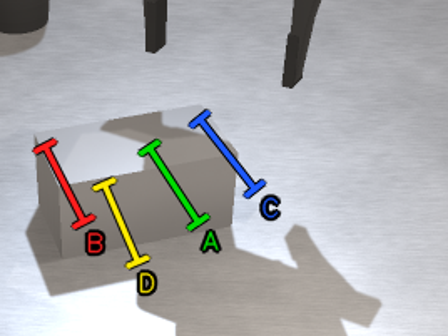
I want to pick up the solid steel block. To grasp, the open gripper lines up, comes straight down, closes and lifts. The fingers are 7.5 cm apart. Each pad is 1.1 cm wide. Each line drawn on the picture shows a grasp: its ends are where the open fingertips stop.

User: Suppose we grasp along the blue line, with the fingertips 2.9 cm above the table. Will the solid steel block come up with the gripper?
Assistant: No.
